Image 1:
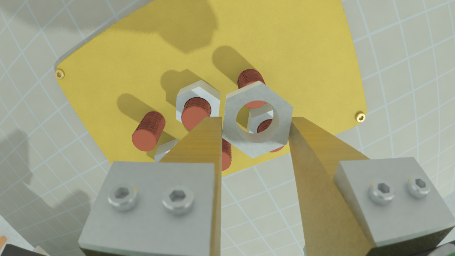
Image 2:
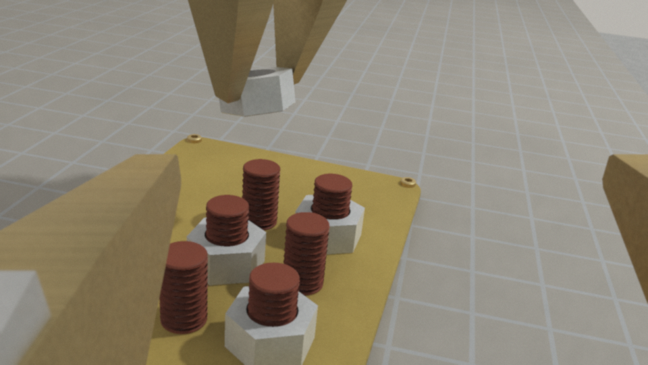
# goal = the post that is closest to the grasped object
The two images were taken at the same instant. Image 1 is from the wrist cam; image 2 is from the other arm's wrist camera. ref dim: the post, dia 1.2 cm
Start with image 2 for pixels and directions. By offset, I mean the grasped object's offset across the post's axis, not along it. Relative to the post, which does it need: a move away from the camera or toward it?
away
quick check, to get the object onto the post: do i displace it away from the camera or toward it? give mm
away from the camera, 1.0 mm
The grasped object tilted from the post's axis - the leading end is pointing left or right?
Right
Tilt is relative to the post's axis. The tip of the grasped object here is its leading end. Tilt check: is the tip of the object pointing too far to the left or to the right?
right
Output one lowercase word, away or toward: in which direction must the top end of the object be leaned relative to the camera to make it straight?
toward
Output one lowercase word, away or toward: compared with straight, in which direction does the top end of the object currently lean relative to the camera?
away
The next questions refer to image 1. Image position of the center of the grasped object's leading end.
(254, 114)
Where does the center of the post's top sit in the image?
(254, 95)
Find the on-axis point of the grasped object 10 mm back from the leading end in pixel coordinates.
(257, 122)
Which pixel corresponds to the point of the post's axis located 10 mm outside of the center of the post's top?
(257, 105)
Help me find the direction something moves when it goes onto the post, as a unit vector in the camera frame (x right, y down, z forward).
[0.00, -0.46, 0.89]
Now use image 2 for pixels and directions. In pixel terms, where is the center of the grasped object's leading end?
(258, 107)
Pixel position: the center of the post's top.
(261, 166)
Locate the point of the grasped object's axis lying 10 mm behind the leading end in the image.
(254, 73)
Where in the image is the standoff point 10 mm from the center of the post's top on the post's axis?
(263, 136)
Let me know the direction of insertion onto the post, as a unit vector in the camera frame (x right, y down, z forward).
[-0.09, 0.89, 0.45]
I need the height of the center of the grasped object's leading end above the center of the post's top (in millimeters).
19.5
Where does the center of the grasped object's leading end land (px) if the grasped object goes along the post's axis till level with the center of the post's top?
(256, 167)
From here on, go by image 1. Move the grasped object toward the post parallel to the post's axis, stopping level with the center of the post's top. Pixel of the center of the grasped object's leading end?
(249, 93)
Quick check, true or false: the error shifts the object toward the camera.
True
